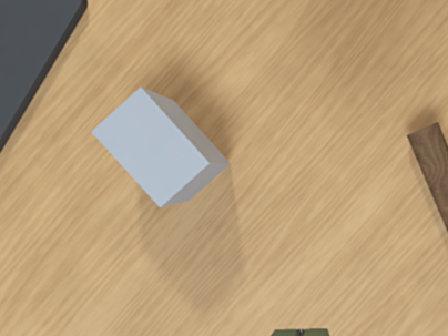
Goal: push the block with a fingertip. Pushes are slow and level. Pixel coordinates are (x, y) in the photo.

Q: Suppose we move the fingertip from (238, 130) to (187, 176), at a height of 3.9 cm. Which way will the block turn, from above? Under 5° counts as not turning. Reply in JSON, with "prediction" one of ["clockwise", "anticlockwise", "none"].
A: {"prediction": "clockwise"}
